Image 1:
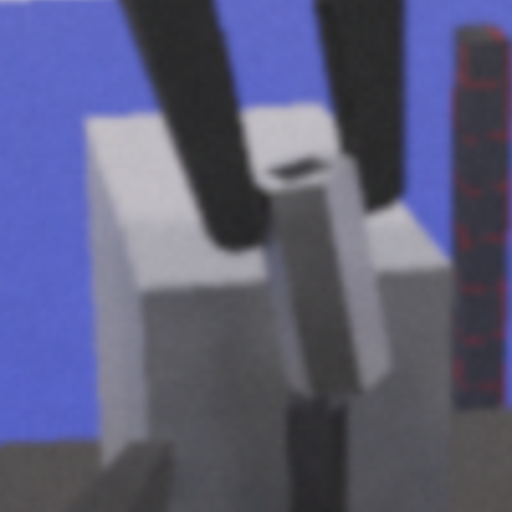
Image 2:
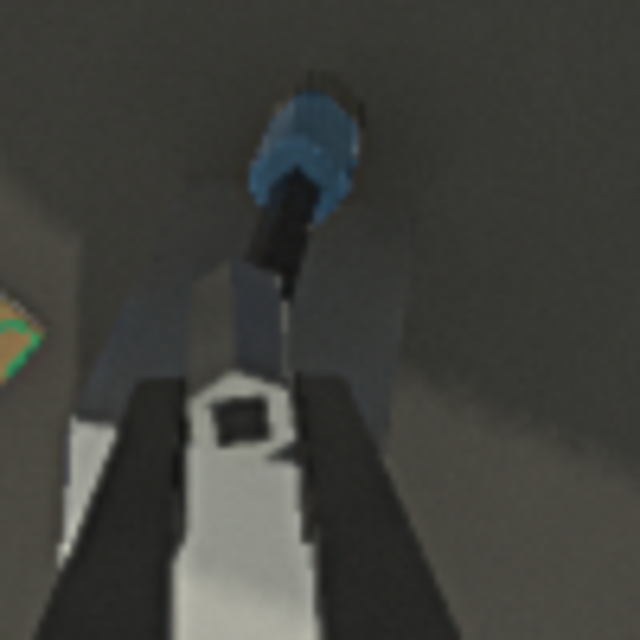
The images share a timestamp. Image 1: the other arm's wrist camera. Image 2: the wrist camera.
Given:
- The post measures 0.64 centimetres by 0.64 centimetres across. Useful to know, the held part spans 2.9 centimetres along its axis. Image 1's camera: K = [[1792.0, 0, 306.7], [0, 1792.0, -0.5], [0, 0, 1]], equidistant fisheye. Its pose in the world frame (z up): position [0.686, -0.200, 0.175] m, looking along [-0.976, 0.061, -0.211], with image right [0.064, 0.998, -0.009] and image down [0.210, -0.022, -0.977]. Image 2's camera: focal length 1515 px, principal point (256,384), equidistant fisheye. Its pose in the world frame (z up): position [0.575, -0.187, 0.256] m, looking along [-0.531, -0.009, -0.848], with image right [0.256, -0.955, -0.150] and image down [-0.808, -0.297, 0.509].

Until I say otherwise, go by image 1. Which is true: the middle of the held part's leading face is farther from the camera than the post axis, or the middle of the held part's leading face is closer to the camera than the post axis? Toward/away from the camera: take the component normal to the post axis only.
closer
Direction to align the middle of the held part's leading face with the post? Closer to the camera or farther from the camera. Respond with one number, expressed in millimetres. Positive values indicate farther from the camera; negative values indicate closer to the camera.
2
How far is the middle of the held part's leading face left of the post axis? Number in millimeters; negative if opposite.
-3
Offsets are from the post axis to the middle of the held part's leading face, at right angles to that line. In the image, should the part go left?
Yes
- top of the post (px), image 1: (317,390)
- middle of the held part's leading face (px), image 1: (339,377)
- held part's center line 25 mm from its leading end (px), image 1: (305,197)
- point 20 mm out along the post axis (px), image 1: (316,246)
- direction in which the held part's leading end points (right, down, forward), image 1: [0.17, 0.95, 0.24]
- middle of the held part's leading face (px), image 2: (238,301)
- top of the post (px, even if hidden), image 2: (256,312)
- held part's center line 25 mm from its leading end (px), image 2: (240,403)
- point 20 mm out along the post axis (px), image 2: (232,387)
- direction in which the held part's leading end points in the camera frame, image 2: [-0.02, -0.53, 0.85]
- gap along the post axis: 3 mm
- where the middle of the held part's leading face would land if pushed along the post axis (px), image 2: (242,292)
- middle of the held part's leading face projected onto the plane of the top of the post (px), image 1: (339,396)
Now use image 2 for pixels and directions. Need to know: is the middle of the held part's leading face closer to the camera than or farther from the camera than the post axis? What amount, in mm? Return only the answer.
closer, 2 mm
